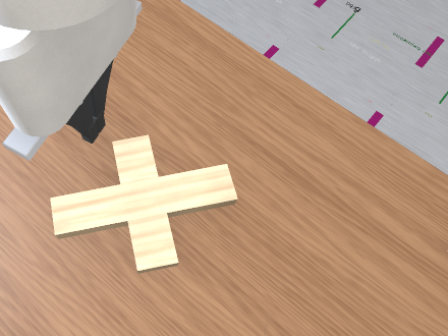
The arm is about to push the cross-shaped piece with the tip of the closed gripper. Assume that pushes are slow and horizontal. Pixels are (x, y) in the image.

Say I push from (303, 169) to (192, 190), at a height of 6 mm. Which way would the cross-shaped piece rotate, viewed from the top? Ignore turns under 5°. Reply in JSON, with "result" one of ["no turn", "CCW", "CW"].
{"result": "no turn"}

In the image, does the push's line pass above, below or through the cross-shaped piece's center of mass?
Through it

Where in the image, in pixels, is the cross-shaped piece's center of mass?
(143, 201)
